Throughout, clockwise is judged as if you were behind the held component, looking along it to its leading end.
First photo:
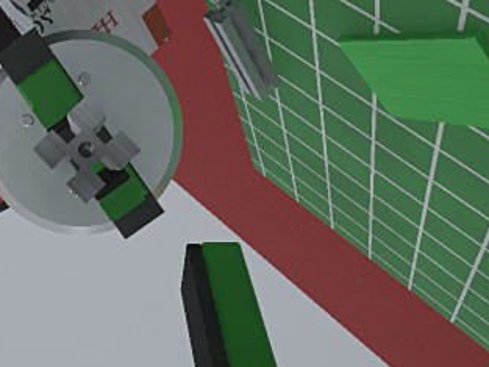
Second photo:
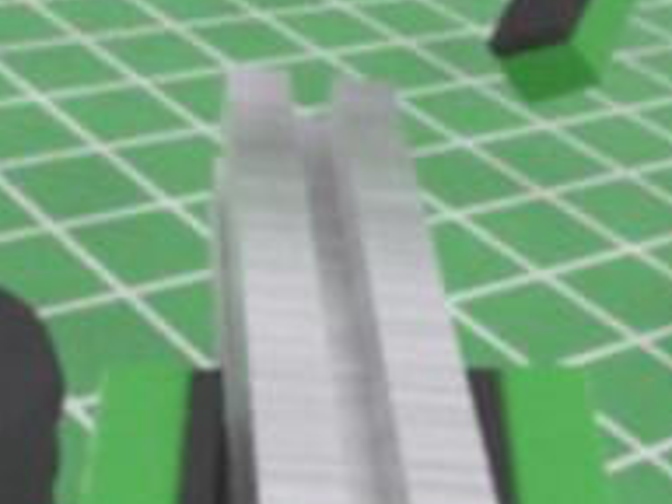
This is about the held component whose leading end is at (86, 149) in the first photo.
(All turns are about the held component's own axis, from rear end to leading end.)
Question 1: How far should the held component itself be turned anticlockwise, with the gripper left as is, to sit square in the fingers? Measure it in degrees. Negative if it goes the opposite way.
8.7

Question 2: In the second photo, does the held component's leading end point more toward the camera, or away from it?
Away

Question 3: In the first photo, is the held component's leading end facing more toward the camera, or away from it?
Toward

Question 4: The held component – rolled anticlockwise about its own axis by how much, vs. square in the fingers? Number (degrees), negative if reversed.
-8.7
